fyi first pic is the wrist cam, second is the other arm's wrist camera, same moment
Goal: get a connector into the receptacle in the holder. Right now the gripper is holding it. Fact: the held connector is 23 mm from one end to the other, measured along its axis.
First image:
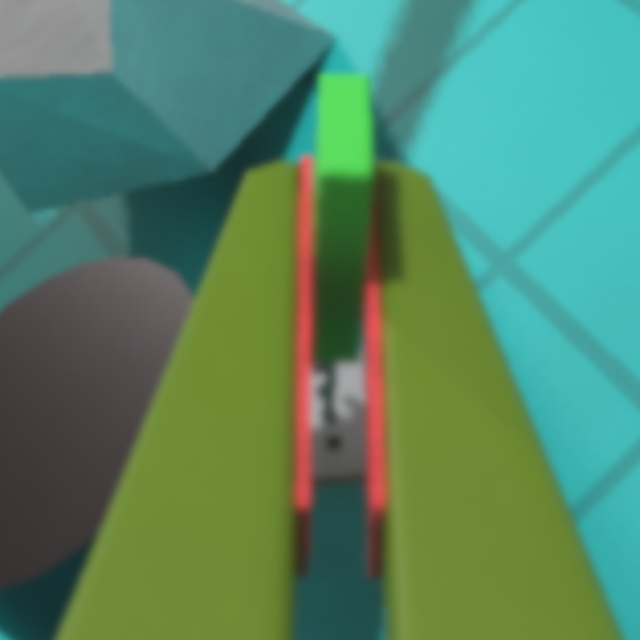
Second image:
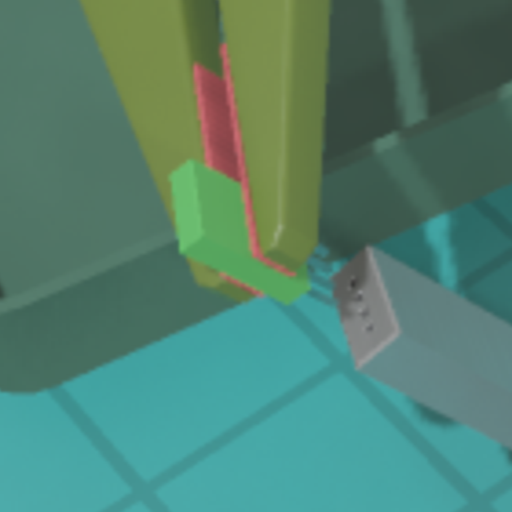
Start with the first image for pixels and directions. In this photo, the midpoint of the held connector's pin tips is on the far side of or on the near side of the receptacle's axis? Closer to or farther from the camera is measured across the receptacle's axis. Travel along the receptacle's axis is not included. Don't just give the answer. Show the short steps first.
The first image: tip at (327, 371), receptacle at (327, 404)
The second image: tip at (331, 278), receptacle at (360, 305)
Let g be the gap along the axis, d the offset away from the first image's camera, and s the offset to the right in the first image
s ≈ -0.1 mm
In the first image it looks 2.3 mm out along the axis: 0.71 g + 0.71 d = 2.3
In the second image it looks 4.5 mm out along the axis: 0.76 g - 0.5 d + 0.41 s = 4.5
Solving: g = 4.9 mm, d = -1.7 mm
=> near side
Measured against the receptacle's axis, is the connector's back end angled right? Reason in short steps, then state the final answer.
Tip at (327, 371)
20 mm back along its center line: (344, 154)
If it were straight, that would be at (336, 154)
The difference has a component of 7.8 px right
At about 14.51 px/mm, that's 7.8 / 14.51 = 0.5 mm
Its back end leans asin(0.5 / 20) = 1° that way, so its tip points left
=> yes
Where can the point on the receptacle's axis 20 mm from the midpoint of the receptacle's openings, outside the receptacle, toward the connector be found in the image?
(336, 194)
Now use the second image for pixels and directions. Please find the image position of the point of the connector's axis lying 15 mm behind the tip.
(236, 230)
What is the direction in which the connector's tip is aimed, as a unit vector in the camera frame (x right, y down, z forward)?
[0.58, 0.39, 0.72]
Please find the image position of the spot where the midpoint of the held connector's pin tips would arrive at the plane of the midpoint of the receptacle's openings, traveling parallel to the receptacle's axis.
(359, 293)
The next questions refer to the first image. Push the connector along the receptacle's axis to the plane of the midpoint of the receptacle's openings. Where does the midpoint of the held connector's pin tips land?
(326, 420)
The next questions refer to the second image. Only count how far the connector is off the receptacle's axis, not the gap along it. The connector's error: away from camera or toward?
Away from the camera.
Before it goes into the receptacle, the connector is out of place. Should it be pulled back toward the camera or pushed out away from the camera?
Pulled back
